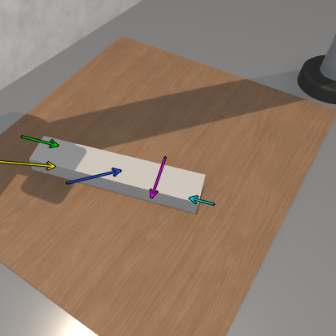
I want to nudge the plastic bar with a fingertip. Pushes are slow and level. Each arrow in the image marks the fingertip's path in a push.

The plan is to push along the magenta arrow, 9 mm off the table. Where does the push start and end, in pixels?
From (165, 157) to (151, 196)

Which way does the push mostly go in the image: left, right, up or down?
down

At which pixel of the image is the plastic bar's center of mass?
(114, 172)

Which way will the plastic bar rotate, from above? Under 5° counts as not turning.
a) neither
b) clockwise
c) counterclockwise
b
